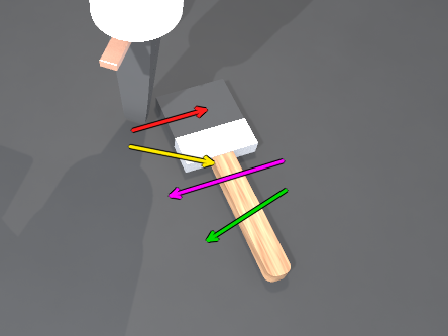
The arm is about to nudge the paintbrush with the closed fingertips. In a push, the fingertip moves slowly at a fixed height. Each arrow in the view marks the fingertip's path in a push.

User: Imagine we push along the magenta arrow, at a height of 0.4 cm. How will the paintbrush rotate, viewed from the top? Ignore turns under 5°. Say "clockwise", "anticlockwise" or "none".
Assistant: clockwise
